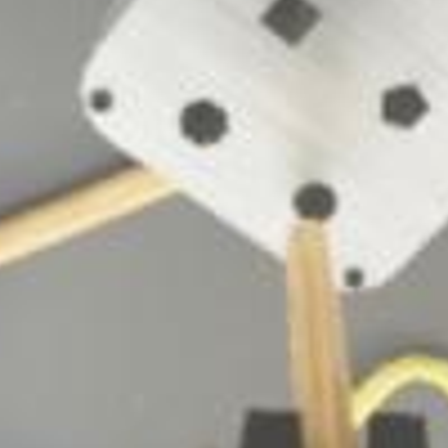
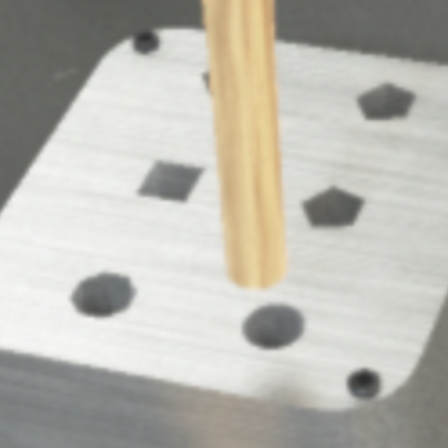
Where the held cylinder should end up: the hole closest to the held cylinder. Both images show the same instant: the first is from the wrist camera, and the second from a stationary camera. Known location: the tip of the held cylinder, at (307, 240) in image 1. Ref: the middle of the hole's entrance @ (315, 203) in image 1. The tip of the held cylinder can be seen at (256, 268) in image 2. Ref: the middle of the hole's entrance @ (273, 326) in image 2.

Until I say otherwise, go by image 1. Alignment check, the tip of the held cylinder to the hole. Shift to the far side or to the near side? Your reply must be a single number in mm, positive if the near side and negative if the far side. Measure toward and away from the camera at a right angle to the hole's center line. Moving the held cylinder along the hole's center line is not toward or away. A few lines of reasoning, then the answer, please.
Image 1: tip at (307, 240), hole at (315, 203)
Image 2: tip at (256, 268), hole at (273, 326)
Let g be the gap along the axis, d the offset away from image 1's camera, and s the offset to the right in image 1
s ≈ -1.4 mm
In image 1 it looks 6.5 mm out along the axis: 0.47 g + 0.88 d + 0.01 s = 6.5
In image 2 it looks 7.9 mm out along the axis: 0.72 g - 0.68 d + 0.15 s = 7.9
Solving: g = 12.1 mm, d = 0.9 mm
Answer: +0.9
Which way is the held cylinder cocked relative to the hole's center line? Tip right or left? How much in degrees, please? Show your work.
Tip at (307, 240)
50 mm back along its center line: (325, 414)
If it were straight, that would be at (305, 411)
The difference has a component of 19.4 px right
At about 6.86 px/mm, that's 19.4 / 6.86 = 2.8 mm
Its rear end leans asin(2.8 / 50) = 3° that way, so its tip points left
Answer: 3 degrees left
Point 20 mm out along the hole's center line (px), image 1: (315, 258)
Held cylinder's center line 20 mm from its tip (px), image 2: (248, 151)
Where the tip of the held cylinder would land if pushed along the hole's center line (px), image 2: (266, 333)
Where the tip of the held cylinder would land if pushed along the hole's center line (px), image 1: (307, 208)
